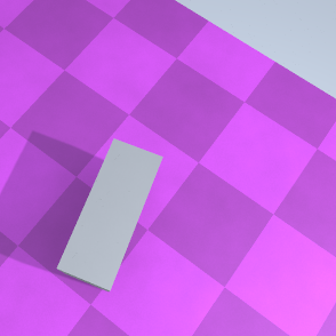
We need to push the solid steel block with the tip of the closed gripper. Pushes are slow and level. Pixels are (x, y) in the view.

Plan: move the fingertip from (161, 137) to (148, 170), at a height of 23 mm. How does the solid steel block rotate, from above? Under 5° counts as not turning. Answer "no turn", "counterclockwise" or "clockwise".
no turn
